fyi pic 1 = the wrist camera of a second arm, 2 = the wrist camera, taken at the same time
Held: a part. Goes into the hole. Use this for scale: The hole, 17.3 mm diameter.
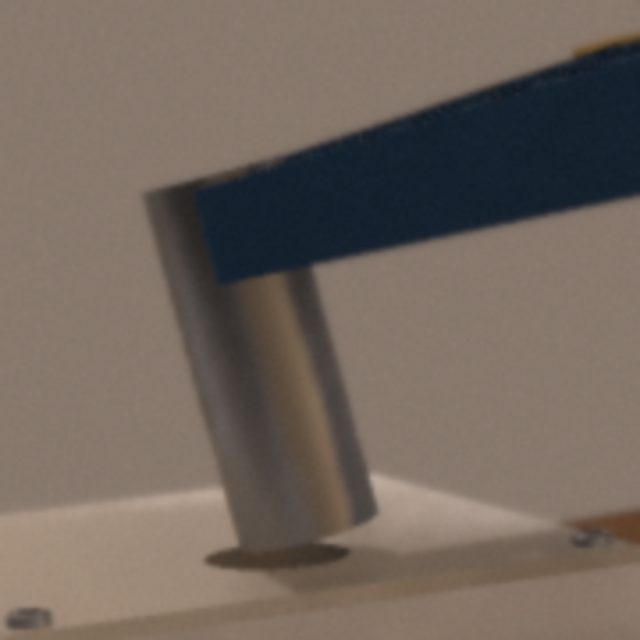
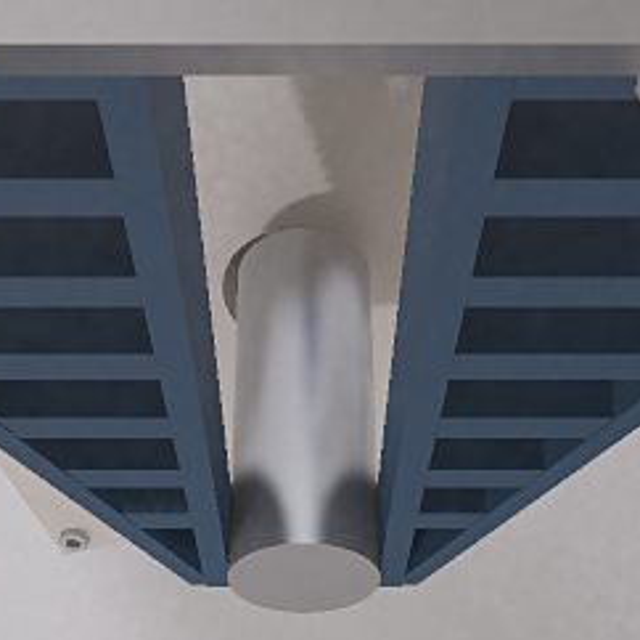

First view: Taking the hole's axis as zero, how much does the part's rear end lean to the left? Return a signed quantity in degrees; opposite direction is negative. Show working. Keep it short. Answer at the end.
Tip at [309, 530]
30 mm back along its center line: [241, 282]
If it were straight, that would be at [295, 273]
The difference has a component of 54.1 px to the left
At about 8.68 px/mm, that's 54.1 / 8.68 = 6.2 mm
Its rear end leans asin(6.2 / 30) = 12° that way, so its tip points to the right
Answer: 12
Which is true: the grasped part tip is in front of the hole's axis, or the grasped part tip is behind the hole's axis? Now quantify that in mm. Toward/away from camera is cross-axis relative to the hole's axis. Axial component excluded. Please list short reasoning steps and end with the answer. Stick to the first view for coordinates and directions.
The first view: tip at [309, 530], hole at [277, 555]
The second view: tip at [304, 279], hole at [287, 289]
Let g be the gap along the axis, d the offset away from the first view's camera, and s the offset to the right in the first view
s ≈ 3.9 mm
In the first view it looks 2.8 mm out along the axis: 0.98 g + 0.18 d = 2.8
In the second view it looks 2.2 mm across the axis (right is positive): -0.98 d + 0.18 s = 2.2
Solving: g = 3.1 mm, d = -1.5 mm
Answer: 1.5 mm in front
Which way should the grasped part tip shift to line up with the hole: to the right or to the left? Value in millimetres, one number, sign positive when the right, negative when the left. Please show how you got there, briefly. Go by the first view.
Tip at [309, 530], hole at [277, 555]
Gap along the axis ≈ 3.1 mm
Pushed straight in, it lands at [310, 556]
Its miss has a component of 33.5 px to the right
Scale that way ≈ 8.53 px/mm
Offset = 33.5 / 8.53 = 3.9 mm
Answer: -3.9
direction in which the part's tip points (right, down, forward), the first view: [0.26, 0.96, 0.13]
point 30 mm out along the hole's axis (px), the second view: [295, 449]
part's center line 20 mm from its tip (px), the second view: [304, 408]
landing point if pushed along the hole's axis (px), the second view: [303, 264]
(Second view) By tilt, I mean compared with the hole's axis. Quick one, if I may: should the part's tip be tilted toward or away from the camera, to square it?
Away
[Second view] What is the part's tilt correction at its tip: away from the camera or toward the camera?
The tip needs 12° away from the camera.
